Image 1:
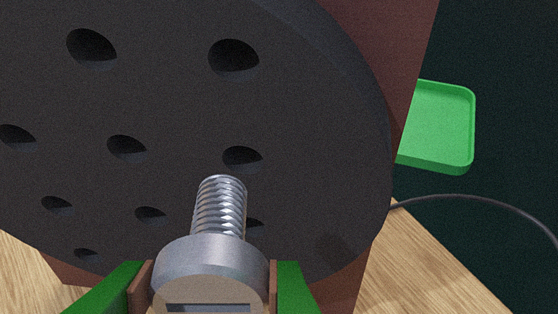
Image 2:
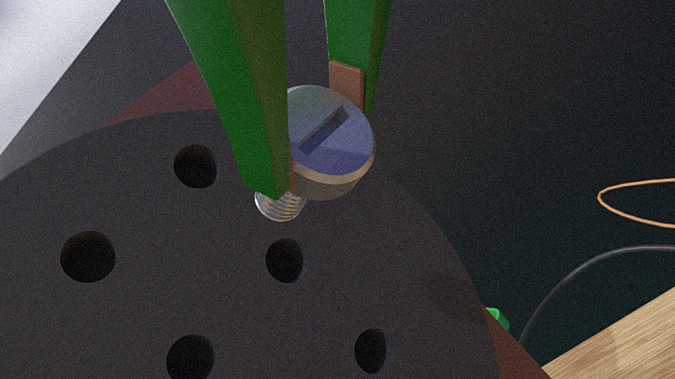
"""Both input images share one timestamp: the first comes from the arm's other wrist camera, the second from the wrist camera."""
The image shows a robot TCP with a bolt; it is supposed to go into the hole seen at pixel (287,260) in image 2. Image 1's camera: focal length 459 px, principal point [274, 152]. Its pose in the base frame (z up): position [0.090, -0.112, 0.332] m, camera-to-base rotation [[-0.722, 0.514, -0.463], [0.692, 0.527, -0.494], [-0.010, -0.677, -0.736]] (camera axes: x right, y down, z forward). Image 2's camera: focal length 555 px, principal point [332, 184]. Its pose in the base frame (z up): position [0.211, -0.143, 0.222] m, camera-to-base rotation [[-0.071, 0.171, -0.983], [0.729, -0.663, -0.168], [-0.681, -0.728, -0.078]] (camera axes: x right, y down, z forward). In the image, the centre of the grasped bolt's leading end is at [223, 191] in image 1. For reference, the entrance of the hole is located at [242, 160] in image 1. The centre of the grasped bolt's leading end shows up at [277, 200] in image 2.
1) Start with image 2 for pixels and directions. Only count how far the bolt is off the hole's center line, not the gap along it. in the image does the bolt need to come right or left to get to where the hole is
right
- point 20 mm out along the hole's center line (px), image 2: [307, 250]
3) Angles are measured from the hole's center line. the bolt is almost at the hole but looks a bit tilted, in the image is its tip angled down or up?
its tip is angled down.
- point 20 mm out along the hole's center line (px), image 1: [232, 201]
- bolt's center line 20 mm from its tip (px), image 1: [216, 240]
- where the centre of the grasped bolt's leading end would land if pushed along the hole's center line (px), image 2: [251, 221]
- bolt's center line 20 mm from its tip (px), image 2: [298, 169]
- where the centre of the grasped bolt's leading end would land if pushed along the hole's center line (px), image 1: [240, 125]
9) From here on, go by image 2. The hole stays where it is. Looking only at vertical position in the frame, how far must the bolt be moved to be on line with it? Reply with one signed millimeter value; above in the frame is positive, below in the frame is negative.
-13.3 mm
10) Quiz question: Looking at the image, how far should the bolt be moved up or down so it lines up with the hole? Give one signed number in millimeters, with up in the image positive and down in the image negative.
-13.3 mm
